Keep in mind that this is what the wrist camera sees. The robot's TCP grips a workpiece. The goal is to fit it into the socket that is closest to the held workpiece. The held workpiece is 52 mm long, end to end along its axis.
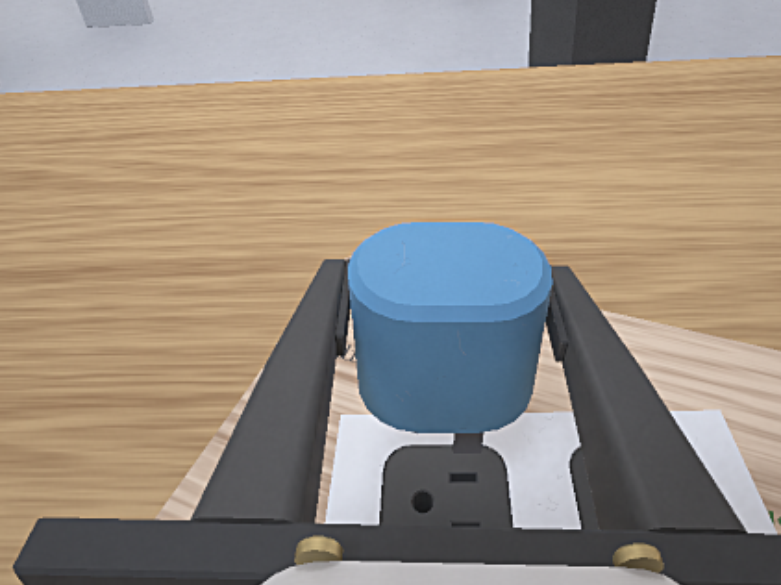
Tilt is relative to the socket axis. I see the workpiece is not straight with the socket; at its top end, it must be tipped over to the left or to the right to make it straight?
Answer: It must be tipped to the left.
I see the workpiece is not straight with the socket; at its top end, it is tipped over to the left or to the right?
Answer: It is tipped to the right.
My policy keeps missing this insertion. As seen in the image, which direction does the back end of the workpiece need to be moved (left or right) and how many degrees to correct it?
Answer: Left, 3.4 degrees
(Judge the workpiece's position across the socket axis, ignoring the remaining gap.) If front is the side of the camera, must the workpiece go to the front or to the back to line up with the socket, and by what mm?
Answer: To the front, 1.0 mm.
